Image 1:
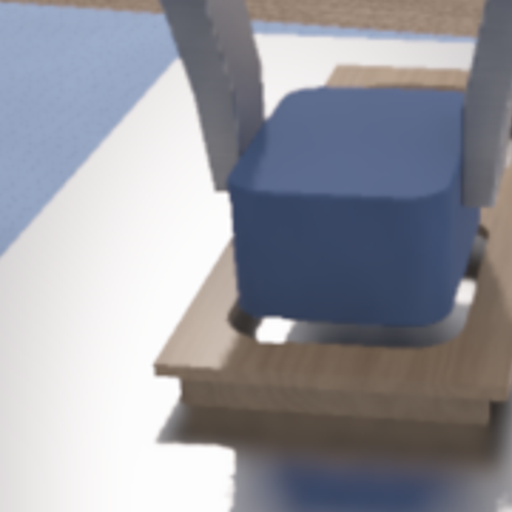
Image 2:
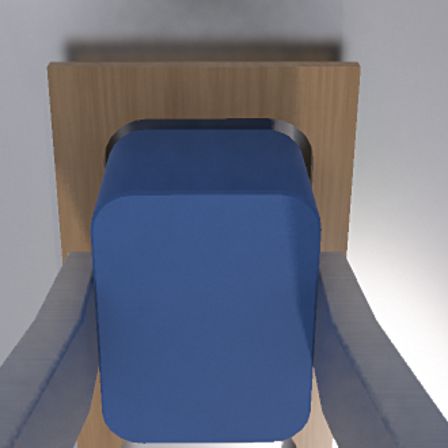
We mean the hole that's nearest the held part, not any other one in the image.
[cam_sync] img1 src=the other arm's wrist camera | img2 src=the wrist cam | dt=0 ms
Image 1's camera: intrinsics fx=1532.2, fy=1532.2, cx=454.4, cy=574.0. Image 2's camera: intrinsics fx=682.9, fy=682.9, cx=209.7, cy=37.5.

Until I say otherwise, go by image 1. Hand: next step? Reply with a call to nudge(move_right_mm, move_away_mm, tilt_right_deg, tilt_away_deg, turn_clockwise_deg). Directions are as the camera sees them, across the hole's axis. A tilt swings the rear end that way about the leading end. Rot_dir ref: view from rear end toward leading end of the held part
nudge(-0.2, 1.7, 0, 0, 0)
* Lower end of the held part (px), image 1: (365, 260)
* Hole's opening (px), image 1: (364, 273)
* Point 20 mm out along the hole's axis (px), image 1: (360, 169)
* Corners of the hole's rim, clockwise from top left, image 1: (287, 207), (494, 218), (456, 352), (214, 336)
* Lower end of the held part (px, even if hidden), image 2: (206, 246)
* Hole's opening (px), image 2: (208, 243)
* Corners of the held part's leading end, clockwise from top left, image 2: (109, 131), (301, 130), (291, 348), (121, 349)
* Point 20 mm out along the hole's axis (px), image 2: (208, 309)
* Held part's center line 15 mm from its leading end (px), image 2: (206, 296)
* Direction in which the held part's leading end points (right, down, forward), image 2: [-0.01, -0.31, 0.95]
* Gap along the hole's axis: 3.4 mm
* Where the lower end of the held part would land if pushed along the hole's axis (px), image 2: (206, 236)
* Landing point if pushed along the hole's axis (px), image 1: (366, 277)
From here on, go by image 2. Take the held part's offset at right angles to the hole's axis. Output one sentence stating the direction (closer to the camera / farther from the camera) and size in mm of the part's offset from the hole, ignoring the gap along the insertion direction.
The part is 1.6 mm closer to the camera.
